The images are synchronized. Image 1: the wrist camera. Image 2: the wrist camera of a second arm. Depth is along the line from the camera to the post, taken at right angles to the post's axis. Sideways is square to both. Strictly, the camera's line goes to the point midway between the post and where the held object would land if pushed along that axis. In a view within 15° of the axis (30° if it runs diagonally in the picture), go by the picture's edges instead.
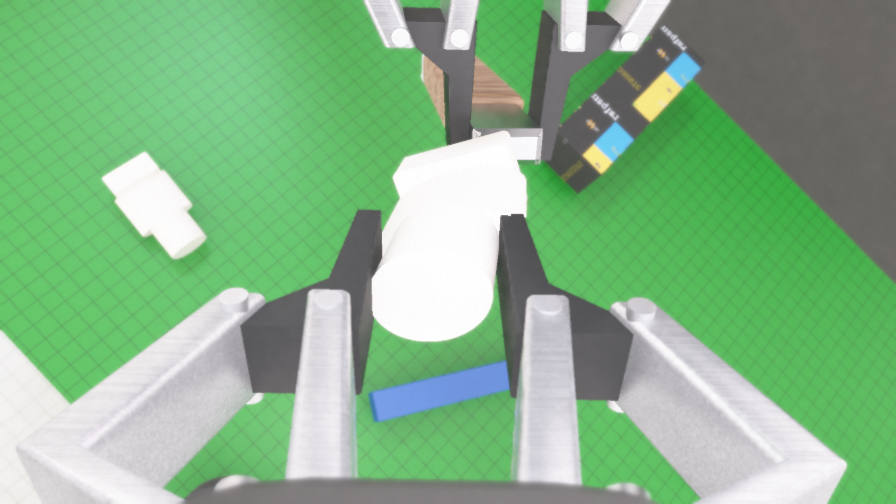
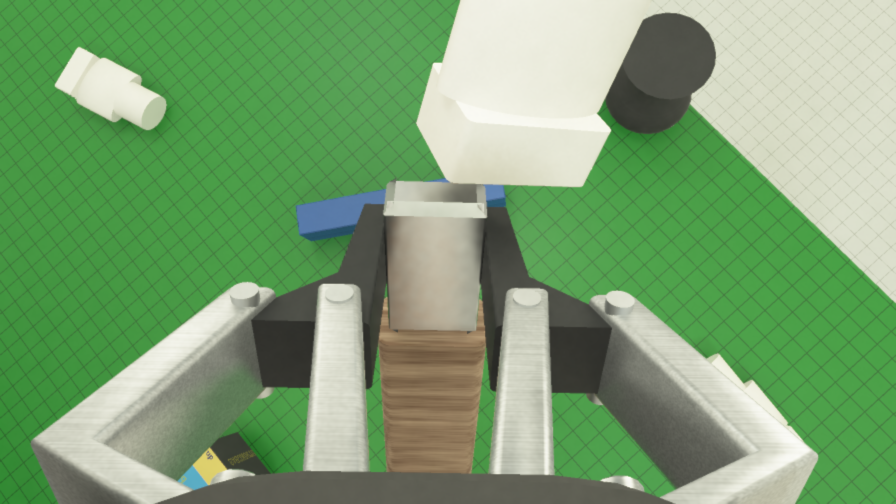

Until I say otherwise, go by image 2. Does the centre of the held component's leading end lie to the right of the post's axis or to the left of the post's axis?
Right

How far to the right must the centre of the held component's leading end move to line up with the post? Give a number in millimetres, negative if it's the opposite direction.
-12.0

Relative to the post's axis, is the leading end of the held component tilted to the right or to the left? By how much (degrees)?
13.9° left

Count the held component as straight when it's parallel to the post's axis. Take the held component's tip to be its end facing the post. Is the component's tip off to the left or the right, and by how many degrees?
The left, 13.9°

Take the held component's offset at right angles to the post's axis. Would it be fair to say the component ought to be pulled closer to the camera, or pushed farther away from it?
pulled

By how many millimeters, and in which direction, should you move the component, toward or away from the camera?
8.2 mm toward the camera

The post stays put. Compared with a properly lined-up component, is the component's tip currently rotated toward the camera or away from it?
The tip is rotated 3.3° toward the camera.

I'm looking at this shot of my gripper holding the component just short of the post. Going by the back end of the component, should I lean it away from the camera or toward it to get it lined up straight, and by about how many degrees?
Toward the camera, 3.3°

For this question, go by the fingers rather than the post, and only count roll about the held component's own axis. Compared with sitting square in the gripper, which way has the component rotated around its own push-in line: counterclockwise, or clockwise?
It has rotated counterclockwise, by 19.4 degrees.

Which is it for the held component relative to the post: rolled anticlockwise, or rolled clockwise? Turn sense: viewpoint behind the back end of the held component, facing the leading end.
Anticlockwise

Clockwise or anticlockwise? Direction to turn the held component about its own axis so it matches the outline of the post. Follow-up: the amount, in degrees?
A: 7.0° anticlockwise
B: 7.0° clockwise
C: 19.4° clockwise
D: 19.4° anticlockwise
C

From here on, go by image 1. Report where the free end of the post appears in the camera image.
(508, 148)

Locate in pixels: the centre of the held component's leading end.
(465, 179)

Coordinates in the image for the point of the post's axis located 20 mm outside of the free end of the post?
(524, 170)

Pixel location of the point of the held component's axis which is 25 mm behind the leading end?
(454, 215)

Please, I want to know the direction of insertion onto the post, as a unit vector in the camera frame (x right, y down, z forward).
[-0.12, -0.42, 0.90]

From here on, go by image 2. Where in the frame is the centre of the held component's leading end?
(499, 154)

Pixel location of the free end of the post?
(435, 191)

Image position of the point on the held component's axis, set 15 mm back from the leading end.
(525, 87)

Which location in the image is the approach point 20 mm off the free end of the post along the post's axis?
(438, 99)

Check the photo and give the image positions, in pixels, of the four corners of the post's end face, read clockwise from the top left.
(390, 177), (482, 179), (484, 207), (386, 204)

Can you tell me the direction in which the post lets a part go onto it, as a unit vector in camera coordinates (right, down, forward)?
[-0.03, 0.74, 0.68]

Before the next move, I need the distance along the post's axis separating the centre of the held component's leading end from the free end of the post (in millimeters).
4.1

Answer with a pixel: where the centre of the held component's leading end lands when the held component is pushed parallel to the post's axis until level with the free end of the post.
(497, 171)

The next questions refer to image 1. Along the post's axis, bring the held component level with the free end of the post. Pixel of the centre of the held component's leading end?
(463, 174)

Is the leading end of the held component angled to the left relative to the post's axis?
No
